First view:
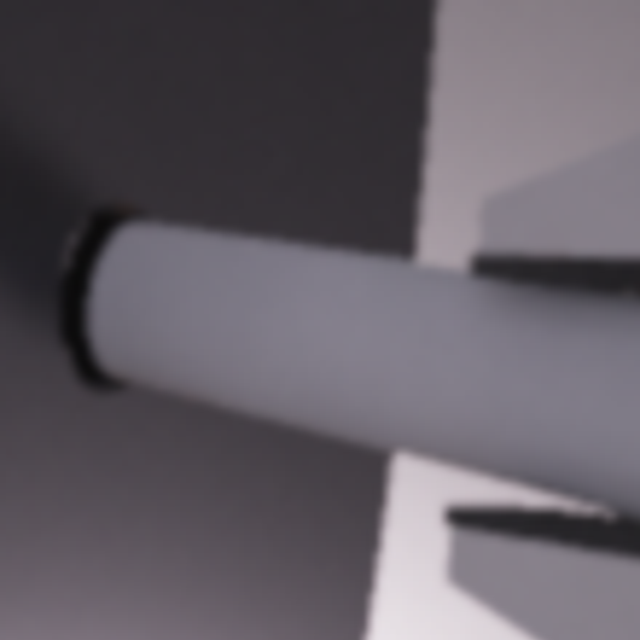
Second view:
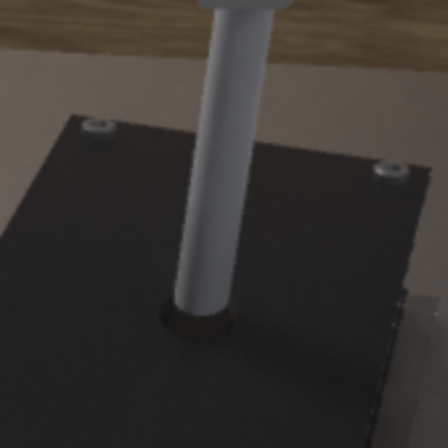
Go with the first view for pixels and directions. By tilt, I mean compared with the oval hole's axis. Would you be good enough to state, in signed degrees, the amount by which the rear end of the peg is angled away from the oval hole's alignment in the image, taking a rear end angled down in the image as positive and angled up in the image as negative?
+5°
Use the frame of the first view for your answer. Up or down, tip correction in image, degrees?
Down 5°
